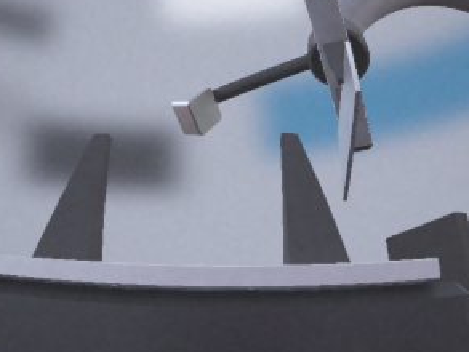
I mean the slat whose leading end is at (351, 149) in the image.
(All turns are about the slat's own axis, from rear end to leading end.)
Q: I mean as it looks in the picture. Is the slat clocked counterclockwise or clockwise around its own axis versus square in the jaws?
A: Clockwise
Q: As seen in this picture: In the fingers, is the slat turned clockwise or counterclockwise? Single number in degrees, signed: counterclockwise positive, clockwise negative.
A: -17
